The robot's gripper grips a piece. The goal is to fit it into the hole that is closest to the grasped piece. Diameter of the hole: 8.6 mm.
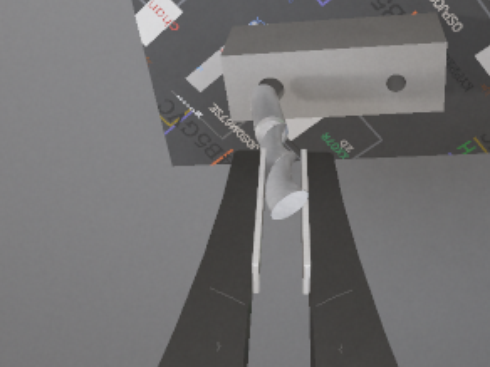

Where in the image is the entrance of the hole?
[270, 90]
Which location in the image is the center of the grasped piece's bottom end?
[263, 97]
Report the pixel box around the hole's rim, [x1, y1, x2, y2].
[257, 77, 284, 102]
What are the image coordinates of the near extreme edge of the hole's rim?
[273, 78]
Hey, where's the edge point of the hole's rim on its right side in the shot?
[284, 93]
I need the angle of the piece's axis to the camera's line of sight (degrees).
16°
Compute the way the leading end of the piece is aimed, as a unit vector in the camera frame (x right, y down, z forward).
[-0.10, -0.37, 0.92]
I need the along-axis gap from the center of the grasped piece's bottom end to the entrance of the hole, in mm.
9.3 mm
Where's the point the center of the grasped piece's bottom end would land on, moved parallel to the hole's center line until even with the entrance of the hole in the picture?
[266, 83]
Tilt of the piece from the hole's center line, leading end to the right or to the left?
Left
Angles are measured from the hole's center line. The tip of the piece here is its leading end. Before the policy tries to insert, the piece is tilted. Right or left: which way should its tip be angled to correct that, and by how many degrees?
Right, 7 degrees
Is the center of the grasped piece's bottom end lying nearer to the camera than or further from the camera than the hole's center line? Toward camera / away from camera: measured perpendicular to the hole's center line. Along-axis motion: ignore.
Nearer
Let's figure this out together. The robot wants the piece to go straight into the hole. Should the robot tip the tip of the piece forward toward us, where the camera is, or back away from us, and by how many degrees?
Forward toward us, 14 degrees.
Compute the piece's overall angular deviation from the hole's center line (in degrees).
16°
